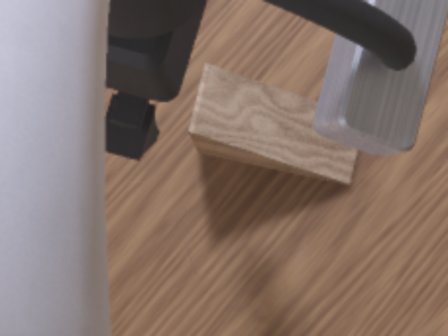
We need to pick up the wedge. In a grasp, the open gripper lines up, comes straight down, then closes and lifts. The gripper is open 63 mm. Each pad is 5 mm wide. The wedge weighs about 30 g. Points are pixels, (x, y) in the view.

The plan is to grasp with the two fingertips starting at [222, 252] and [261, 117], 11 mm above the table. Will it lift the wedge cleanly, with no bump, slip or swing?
No.
